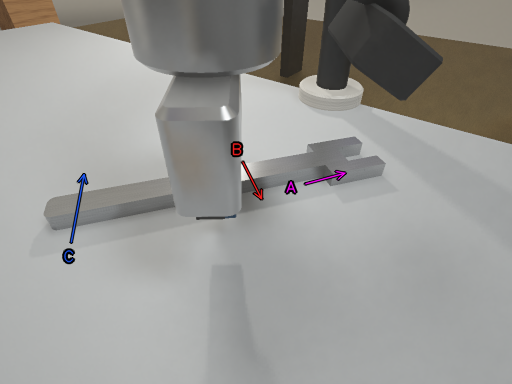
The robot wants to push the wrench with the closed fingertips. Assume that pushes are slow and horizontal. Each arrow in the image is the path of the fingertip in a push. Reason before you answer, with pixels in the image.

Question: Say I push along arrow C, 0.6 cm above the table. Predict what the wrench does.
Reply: Center of mass: (243, 178)
Path: (71, 242) to (84, 174)
Looking along the push, its line passes 14.2 cm left of the center of mass.
Pushing on the left turns it clockwise.
Answer: It slides, and turns clockwise by about 20° (seen from above).
